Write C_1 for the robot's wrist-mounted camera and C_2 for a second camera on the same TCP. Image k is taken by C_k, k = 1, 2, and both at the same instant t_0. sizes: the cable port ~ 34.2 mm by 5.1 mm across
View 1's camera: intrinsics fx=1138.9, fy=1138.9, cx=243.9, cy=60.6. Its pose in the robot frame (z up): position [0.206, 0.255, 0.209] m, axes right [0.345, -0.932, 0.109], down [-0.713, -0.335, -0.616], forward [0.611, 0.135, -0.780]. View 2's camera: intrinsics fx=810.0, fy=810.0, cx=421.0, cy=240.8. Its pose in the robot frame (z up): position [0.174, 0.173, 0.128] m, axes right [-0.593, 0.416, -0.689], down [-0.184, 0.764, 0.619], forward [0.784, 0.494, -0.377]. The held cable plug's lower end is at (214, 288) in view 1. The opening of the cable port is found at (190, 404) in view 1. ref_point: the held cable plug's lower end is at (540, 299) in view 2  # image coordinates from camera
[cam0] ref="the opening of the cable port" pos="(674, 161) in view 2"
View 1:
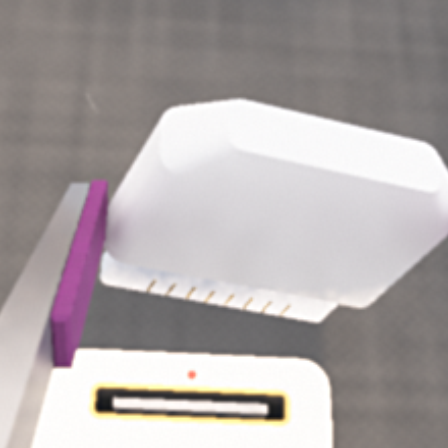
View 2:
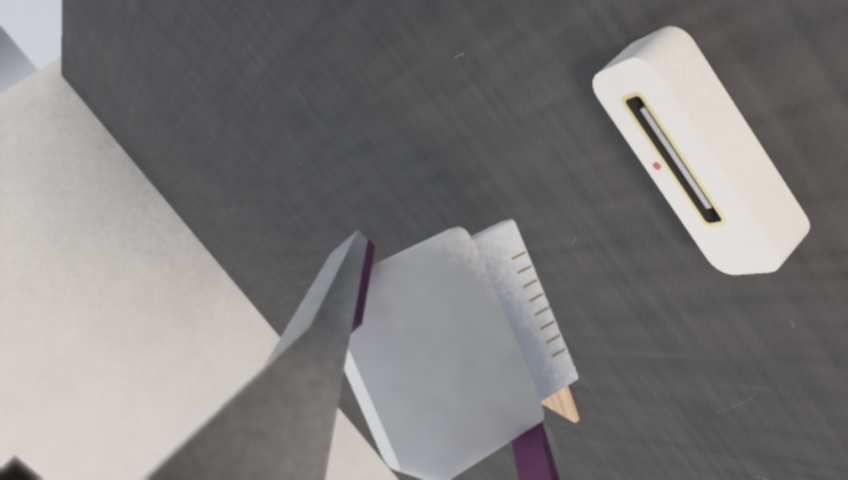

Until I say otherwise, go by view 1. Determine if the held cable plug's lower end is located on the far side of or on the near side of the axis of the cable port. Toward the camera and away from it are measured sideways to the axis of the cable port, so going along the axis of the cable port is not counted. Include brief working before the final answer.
View 1: leading end at (214, 288), cable port at (190, 404)
View 2: leading end at (540, 299), cable port at (674, 161)
Let g be the gap along the axis, d the offset away from view 1's camera, and s the offset to the right in view 1
s ≈ 0.2 mm
In view 1 it looks 16.3 mm out along the axis: 0.37 g + 0.93 d = 16.3
In view 2 it looks 36.1 mm out along the axis: 0.78 g + 0.54 d - 0.31 s = 36.1
Solving: g = 47.2 mm, d = -1.3 mm
So: near side
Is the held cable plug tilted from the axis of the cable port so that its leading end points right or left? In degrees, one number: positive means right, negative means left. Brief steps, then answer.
Leading end at (214, 288)
30 mm back along its center line: (299, 189)
If it were straight, that would be at (235, 177)
The difference has a component of 64.9 px right
At about 8.0 px/mm, that's 64.9 / 8.0 = 8.1 mm
Its rear end leans asin(8.1 / 30) = 16° that way, so its leading end points left
So: -16
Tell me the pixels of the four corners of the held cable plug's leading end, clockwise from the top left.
(102, 252), (320, 293), (321, 323), (99, 283)
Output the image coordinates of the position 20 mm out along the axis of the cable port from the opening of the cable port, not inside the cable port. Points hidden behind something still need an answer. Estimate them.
(199, 357)
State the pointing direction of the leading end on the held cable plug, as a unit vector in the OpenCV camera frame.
[-0.37, 0.56, 0.74]
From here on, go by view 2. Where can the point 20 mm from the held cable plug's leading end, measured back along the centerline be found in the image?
(458, 344)
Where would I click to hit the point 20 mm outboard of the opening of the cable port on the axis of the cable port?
(619, 216)
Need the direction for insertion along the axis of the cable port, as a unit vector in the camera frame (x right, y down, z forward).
[0.69, -0.62, 0.38]
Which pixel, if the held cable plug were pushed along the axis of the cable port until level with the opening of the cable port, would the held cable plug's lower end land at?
(677, 160)
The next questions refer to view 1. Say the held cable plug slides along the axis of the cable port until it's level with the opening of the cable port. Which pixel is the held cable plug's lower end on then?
(190, 410)
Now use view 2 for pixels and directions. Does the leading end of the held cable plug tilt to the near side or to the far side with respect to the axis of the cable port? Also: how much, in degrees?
7° to the far side
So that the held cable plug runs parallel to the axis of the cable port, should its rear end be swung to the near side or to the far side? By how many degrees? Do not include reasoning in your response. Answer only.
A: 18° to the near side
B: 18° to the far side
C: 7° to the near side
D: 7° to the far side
D
